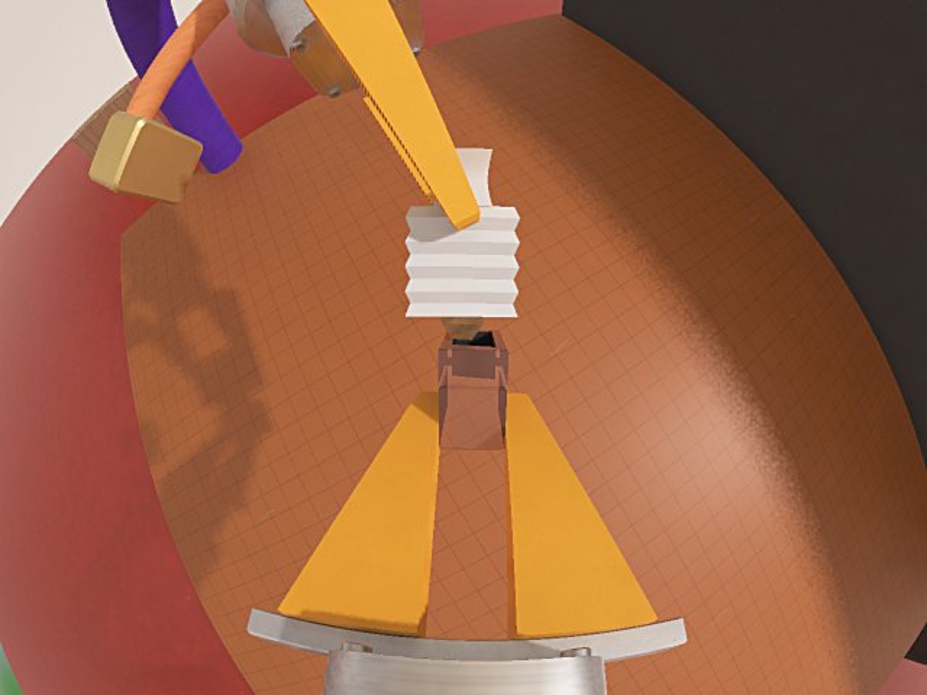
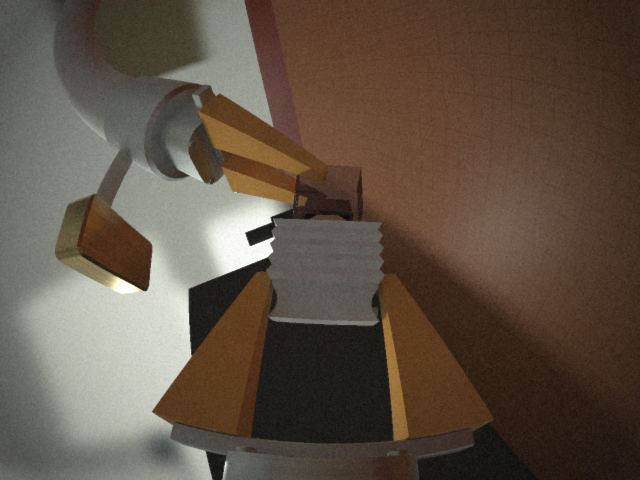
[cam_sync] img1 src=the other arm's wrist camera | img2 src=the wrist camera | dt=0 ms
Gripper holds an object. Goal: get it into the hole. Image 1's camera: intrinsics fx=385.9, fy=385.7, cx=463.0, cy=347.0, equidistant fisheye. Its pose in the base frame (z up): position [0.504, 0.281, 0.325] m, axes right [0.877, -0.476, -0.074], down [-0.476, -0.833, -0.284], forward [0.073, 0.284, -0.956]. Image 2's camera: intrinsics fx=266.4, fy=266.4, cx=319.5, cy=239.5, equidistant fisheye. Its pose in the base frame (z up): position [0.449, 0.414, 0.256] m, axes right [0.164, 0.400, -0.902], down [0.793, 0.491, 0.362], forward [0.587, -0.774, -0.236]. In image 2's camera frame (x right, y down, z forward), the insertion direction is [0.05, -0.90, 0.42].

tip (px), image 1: (462, 335)
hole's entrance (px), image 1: (473, 338)
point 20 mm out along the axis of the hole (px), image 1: (474, 268)
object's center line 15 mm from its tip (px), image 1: (462, 283)
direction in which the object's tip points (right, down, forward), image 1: [-0.01, 0.98, 0.20]
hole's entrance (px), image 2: (327, 220)
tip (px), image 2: (327, 217)
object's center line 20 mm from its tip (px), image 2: (326, 258)
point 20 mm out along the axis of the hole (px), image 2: (325, 259)
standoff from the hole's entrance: 0.5 mm
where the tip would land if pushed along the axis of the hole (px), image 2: (328, 216)
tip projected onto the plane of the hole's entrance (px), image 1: (461, 337)
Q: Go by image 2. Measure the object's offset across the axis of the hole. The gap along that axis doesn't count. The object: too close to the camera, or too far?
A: Too close
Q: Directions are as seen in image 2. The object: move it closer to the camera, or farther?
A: Farther
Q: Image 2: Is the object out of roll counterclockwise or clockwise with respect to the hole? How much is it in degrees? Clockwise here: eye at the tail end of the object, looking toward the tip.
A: 1° counterclockwise
